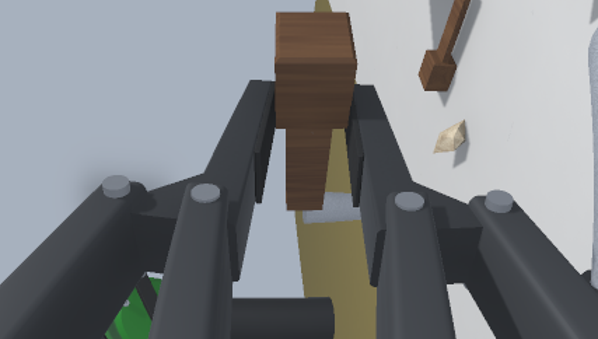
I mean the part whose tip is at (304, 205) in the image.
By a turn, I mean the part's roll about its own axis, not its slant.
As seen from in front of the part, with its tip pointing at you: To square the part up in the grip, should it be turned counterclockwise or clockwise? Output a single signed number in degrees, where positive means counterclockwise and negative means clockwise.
4

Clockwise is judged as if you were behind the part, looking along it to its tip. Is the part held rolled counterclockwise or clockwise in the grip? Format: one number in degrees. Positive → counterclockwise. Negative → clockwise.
4
